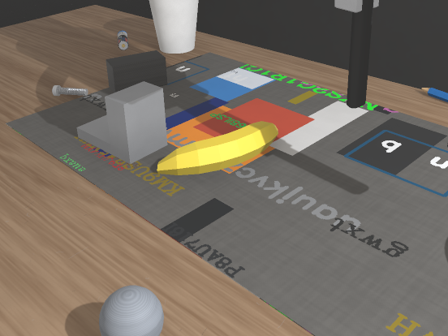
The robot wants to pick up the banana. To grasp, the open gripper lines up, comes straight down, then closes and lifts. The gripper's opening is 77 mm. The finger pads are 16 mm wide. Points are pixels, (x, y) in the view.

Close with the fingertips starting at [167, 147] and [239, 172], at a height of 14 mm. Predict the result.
It slips out of the fingers as they lift.
